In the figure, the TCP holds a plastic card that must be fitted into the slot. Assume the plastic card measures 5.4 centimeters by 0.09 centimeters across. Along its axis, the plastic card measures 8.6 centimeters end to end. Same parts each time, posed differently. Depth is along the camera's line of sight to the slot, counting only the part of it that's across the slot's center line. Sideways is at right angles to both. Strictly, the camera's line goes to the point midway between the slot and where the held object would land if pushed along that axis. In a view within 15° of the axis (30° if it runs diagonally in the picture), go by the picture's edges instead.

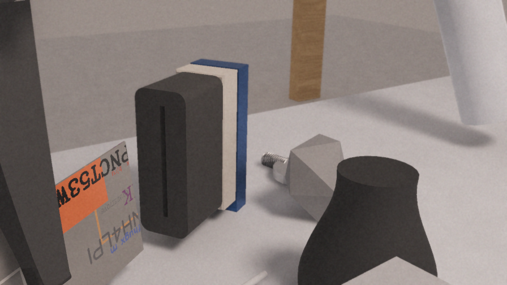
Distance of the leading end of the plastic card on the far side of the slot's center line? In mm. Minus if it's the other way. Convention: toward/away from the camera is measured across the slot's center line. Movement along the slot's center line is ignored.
4.8
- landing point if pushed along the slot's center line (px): [163, 177]

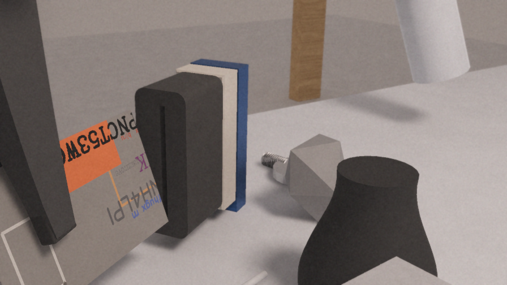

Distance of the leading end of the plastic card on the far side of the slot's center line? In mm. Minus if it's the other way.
-1.7
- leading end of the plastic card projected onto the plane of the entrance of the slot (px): [163, 157]

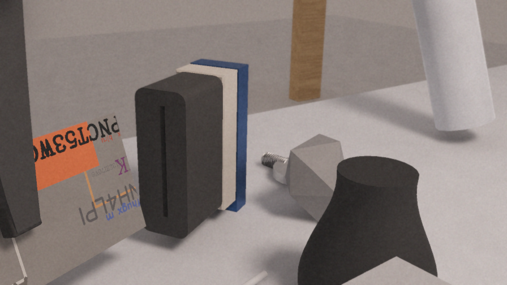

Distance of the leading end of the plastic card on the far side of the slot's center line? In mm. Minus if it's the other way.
7.2
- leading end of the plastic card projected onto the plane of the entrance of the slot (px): [147, 160]
